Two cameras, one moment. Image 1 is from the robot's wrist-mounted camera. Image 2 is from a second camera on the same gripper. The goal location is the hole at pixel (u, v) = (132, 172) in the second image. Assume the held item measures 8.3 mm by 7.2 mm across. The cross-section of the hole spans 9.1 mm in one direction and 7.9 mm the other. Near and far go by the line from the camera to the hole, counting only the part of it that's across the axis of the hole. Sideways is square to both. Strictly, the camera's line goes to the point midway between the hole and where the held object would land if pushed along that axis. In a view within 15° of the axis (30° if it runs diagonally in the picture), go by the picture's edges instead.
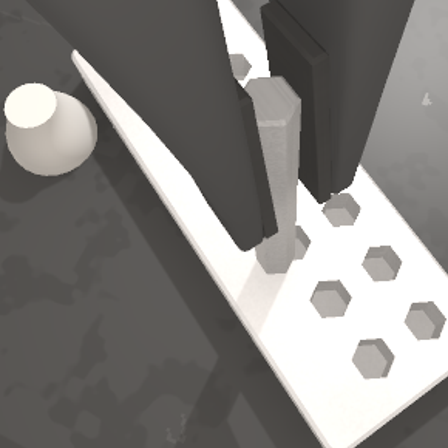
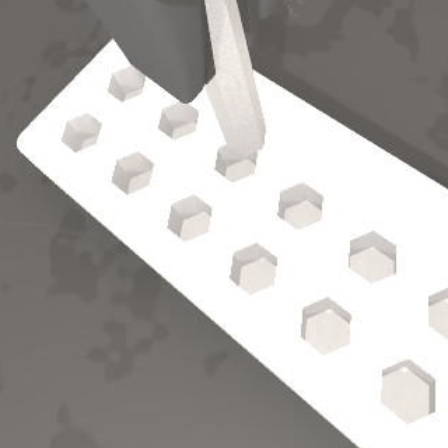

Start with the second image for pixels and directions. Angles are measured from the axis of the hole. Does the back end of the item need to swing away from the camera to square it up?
Yes

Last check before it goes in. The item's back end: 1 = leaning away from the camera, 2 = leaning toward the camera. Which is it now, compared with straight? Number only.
2

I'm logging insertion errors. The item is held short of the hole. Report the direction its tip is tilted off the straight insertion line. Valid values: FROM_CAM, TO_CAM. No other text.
FROM_CAM

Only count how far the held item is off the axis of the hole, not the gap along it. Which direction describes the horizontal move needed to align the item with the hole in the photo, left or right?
Left

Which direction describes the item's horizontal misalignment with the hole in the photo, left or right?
Right

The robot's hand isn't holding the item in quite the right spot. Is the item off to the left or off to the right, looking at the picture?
It's off to the right.
